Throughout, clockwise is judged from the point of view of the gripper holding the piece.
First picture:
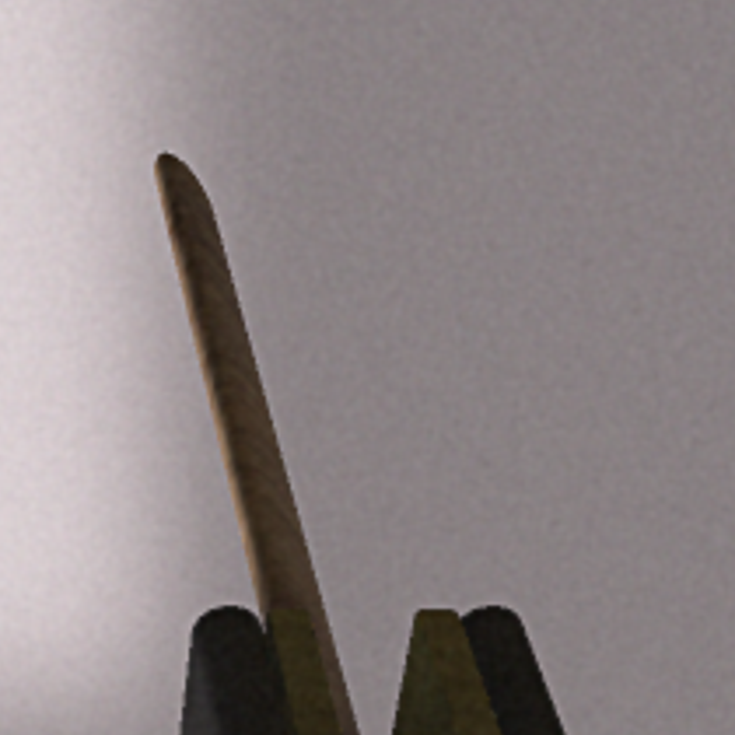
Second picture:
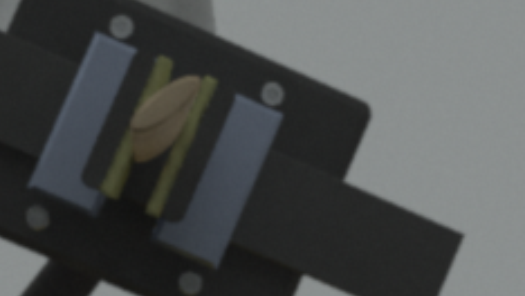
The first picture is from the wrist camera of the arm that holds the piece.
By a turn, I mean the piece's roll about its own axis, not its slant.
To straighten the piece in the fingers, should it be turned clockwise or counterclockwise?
Clockwise

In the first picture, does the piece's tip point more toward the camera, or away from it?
Away

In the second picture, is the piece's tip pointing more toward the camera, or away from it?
Toward

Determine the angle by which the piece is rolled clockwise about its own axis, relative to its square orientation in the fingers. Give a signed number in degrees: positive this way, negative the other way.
-29
